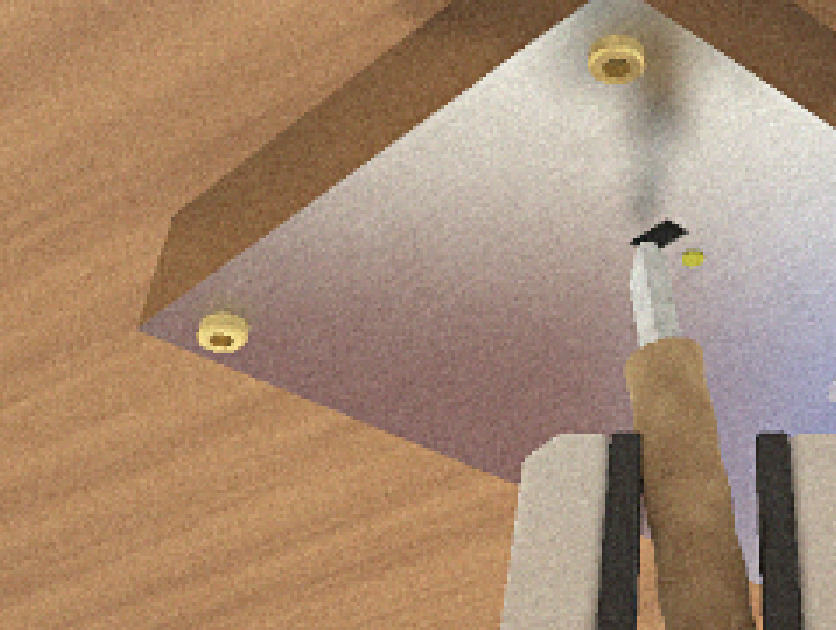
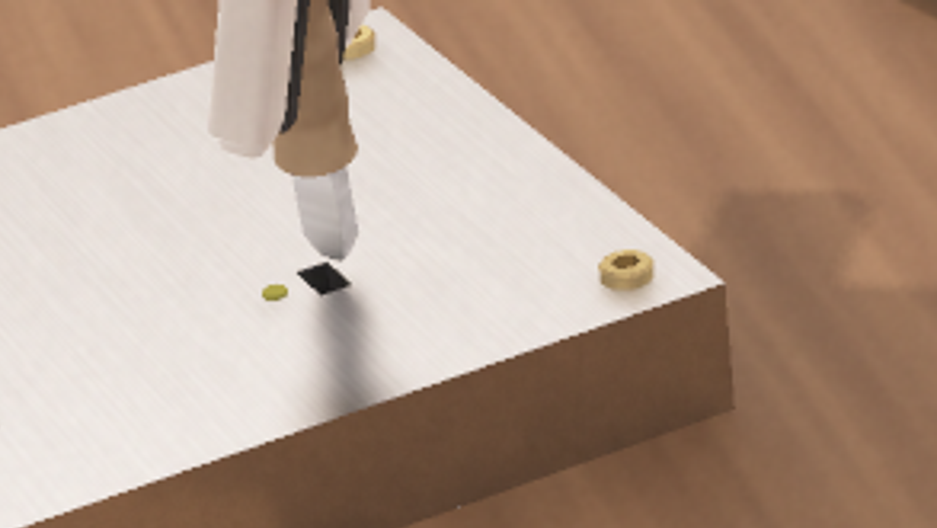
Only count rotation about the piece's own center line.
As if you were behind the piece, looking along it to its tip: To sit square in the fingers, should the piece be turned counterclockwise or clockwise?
counterclockwise

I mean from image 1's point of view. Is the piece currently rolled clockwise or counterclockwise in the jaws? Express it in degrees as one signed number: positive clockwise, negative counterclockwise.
17.2

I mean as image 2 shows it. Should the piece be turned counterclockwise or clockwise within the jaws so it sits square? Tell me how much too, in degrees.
counterclockwise, 17.2°

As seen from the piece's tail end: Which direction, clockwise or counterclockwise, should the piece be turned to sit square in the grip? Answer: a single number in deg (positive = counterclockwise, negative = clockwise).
17.2
